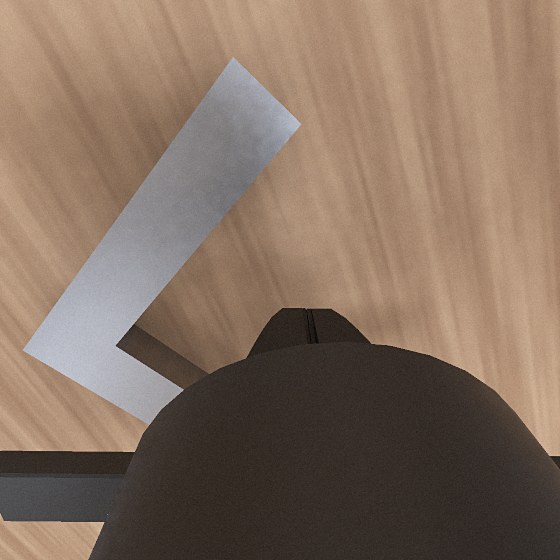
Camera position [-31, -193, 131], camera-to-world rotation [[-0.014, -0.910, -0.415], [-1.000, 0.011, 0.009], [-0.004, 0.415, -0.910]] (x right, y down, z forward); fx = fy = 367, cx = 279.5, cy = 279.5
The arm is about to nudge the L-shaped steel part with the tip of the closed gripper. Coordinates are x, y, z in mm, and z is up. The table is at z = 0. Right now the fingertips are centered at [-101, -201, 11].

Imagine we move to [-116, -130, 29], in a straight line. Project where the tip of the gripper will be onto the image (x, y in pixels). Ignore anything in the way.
[107, 381]

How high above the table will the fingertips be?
29 mm

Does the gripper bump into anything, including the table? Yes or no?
No
